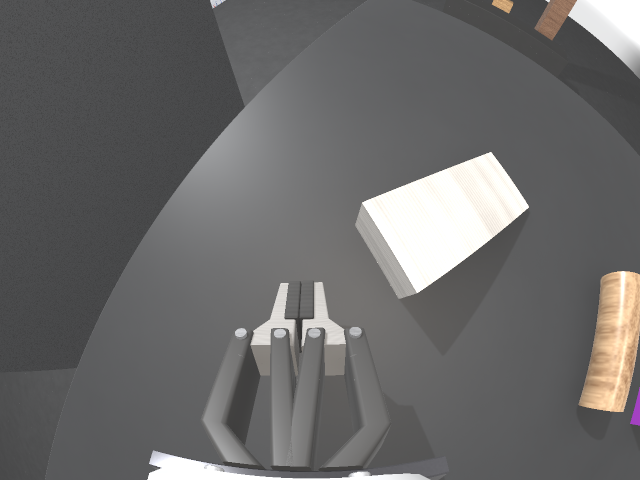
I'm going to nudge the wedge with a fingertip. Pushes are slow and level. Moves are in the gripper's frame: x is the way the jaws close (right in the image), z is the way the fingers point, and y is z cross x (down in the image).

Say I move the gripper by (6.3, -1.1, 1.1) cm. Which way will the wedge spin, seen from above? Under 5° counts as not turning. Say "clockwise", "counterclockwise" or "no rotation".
counterclockwise

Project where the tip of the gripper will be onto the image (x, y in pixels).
(423, 263)
